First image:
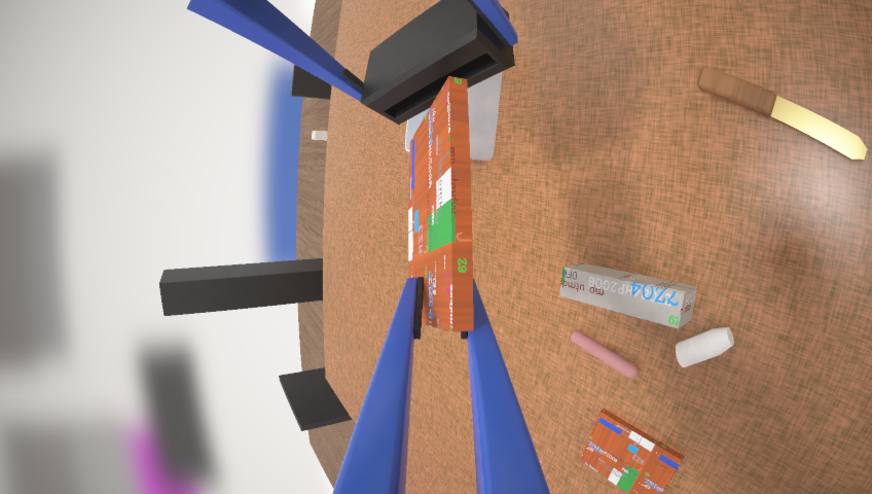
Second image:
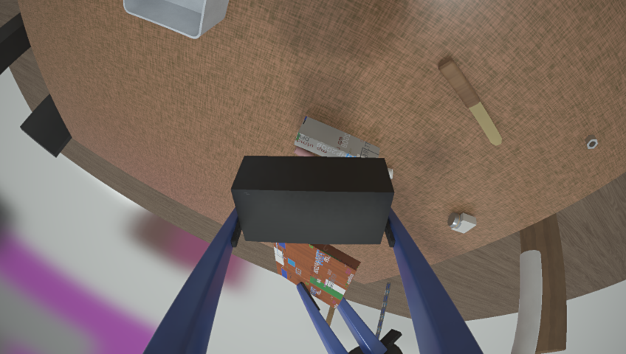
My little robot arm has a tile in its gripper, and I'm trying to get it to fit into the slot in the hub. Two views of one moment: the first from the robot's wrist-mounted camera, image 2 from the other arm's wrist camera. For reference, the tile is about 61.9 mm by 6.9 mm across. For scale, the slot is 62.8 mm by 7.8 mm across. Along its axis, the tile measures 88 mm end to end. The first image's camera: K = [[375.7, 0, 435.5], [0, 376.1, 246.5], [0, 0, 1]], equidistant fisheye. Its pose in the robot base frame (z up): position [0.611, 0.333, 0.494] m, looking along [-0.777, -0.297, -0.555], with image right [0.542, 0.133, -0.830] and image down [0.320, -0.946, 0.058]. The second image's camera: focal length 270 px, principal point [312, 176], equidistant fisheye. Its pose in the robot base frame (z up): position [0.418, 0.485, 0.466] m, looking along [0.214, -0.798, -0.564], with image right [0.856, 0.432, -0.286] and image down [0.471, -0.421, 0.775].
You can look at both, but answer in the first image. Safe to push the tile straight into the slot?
No. Swing the tile's rear end 3 degrees to the left and 9 degrees nearer to the camera, pivoting on its leading end. Roll it 30 degrees clockwise, as seen from its rear end. Then guide it straight in.
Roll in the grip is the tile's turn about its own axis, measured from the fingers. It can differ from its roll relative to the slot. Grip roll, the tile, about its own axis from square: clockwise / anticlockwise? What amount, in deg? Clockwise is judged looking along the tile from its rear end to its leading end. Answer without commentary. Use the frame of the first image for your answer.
clockwise, 17 degrees
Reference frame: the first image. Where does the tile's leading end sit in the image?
[433, 114]
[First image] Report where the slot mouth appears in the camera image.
[435, 88]
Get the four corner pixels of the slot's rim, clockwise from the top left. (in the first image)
[383, 111], [486, 53], [497, 63], [395, 118]
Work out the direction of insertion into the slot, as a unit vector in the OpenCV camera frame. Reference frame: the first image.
[0.04, -0.96, 0.29]
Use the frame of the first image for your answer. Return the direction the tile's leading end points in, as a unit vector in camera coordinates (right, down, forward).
[0.00, -0.99, 0.14]
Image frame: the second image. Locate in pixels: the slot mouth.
[314, 225]
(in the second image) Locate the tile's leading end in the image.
[314, 241]
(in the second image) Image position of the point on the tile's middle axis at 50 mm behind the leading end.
[310, 272]
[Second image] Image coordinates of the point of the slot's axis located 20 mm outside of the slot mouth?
[314, 246]
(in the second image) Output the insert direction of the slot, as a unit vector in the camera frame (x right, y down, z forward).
[-0.01, -0.78, -0.63]
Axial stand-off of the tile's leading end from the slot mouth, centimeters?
1.51 cm
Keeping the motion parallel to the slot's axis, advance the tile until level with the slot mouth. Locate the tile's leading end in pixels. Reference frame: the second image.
[314, 225]
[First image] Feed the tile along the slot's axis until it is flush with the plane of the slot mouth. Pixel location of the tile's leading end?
[435, 88]
